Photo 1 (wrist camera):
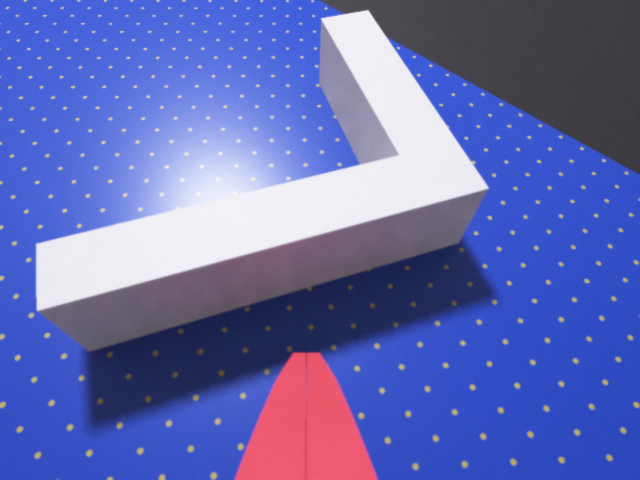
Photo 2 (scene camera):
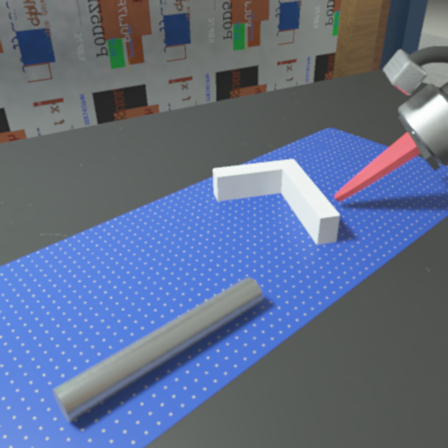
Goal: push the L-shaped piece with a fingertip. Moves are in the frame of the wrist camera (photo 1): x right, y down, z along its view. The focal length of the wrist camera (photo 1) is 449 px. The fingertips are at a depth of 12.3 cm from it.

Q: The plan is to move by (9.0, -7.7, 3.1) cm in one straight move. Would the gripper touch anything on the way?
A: Yes

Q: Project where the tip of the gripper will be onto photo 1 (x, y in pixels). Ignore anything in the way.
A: (571, 113)

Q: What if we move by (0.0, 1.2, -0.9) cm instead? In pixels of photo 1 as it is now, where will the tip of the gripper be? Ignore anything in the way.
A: (305, 415)
